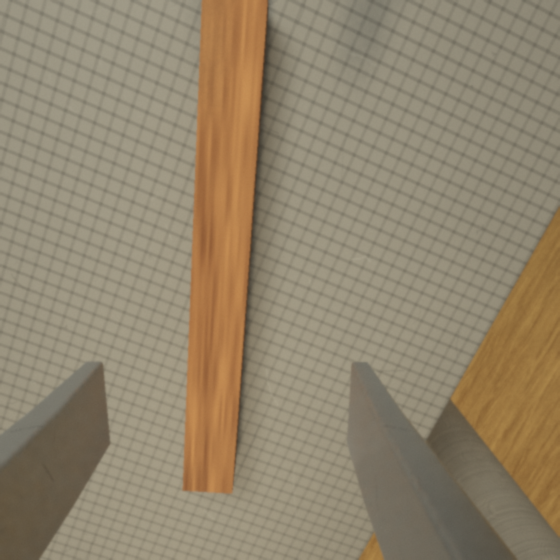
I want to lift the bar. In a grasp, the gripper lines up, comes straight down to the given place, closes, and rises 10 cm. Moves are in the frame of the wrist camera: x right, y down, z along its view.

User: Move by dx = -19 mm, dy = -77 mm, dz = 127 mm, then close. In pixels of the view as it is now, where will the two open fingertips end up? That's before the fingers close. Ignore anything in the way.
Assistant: (164, 197) and (278, 198)

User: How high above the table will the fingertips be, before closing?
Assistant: 11 mm

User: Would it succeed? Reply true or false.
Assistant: true
